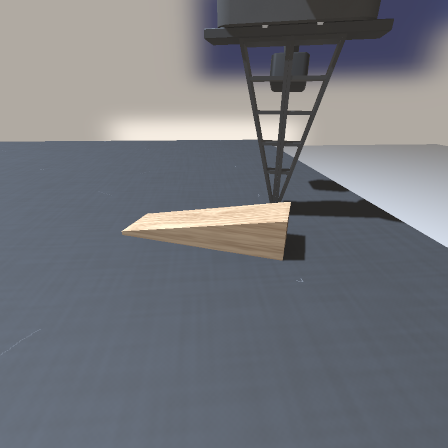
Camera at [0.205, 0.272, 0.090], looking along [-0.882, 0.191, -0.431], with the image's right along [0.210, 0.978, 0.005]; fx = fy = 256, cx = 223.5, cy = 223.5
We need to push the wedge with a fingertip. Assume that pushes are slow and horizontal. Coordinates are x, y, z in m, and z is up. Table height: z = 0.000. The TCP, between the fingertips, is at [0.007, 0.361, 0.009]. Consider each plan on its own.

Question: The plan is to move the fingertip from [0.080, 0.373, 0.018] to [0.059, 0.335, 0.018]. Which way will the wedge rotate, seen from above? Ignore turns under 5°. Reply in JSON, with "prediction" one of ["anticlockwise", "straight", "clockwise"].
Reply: {"prediction": "straight"}

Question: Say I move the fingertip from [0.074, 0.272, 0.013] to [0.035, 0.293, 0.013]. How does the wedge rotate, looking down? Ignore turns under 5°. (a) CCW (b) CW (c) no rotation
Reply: b

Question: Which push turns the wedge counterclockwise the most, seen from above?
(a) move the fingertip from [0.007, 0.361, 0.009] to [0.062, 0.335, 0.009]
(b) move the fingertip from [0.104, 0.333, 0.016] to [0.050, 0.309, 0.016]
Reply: (b)
